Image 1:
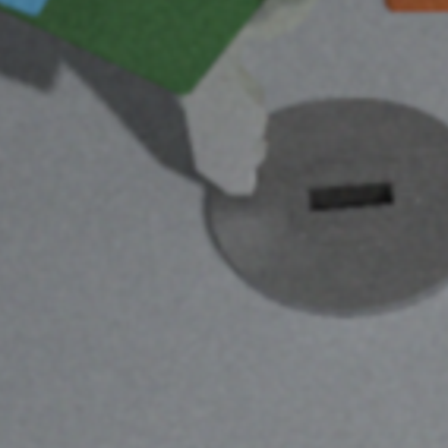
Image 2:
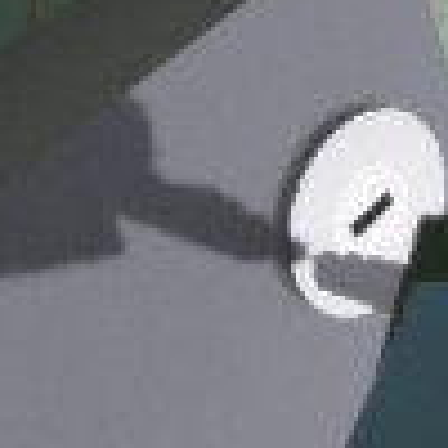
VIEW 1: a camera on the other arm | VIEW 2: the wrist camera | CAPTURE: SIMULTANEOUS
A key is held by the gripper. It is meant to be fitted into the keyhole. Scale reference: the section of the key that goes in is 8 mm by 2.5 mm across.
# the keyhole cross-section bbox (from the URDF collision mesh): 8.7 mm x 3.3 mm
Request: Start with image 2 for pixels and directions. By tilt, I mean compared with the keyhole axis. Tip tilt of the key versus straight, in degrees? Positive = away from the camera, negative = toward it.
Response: +5°
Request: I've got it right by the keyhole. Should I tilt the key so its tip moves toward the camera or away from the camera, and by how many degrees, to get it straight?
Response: Tip toward the camera, 5°
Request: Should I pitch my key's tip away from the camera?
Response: No.
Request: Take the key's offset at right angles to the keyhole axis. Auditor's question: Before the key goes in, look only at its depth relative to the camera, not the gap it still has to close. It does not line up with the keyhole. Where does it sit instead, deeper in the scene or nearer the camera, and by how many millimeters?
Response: Nearer the camera, 7.5 mm
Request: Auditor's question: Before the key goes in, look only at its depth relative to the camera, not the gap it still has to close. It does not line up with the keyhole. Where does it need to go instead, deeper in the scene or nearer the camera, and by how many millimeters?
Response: Deeper in the scene, 7.5 mm
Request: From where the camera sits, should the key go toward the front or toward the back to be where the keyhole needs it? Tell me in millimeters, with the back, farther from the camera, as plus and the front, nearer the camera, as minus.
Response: +7.5 mm
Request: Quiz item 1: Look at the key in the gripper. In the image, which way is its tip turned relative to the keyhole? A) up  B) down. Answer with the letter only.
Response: B
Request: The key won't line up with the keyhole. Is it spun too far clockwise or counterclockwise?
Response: It's spun 12° too far clockwise.
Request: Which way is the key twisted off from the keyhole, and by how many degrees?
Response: Clockwise, 12°
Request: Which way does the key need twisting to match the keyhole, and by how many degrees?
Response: Counterclockwise, 12°
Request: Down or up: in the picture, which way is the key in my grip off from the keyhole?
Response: down
